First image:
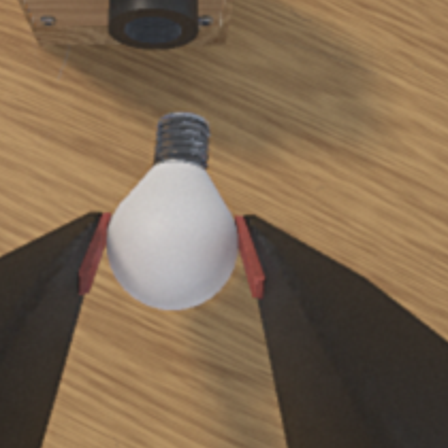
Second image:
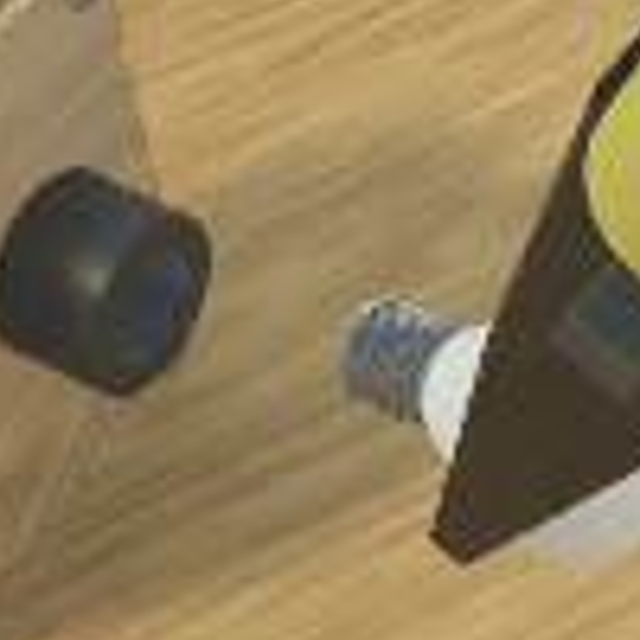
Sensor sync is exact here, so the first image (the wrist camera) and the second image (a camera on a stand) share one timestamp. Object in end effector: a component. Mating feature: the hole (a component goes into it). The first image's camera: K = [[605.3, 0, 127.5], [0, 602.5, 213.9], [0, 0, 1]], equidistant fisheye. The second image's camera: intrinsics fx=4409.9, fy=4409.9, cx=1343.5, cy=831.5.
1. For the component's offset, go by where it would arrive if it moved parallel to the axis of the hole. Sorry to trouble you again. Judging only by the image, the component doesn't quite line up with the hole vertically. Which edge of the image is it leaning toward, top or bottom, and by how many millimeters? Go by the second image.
Top, 7 mm
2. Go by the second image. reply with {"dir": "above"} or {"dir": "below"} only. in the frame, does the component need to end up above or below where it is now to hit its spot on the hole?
{"dir": "below"}
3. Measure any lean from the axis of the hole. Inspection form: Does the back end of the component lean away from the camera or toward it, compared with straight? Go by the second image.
The back end leans 10° toward the camera.
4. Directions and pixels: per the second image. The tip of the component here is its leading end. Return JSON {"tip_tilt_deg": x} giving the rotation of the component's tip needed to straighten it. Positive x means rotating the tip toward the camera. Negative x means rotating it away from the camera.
{"tip_tilt_deg": 10}
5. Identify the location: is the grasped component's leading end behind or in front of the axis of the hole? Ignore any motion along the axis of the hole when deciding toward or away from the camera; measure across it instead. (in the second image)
behind
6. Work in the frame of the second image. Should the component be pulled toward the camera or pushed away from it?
pulled
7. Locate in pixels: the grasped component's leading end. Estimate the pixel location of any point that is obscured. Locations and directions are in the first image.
(184, 124)
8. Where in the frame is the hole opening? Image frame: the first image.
(153, 30)
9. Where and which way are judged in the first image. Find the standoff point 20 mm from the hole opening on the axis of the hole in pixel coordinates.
(151, 98)
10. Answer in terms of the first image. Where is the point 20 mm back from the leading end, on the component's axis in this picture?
(177, 197)
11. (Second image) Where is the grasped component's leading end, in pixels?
(373, 347)
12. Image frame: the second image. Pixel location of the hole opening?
(150, 306)
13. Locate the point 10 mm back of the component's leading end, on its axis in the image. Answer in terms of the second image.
(435, 373)
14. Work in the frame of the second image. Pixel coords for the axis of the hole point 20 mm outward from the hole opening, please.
(286, 370)
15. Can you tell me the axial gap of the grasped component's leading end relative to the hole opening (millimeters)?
27
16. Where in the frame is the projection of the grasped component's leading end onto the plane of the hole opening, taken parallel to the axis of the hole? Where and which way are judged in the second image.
(191, 262)
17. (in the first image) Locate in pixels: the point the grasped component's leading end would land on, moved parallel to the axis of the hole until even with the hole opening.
(184, 31)
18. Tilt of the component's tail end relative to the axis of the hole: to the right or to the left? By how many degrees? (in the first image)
4° left
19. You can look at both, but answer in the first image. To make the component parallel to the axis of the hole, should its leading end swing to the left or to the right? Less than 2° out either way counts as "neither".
left
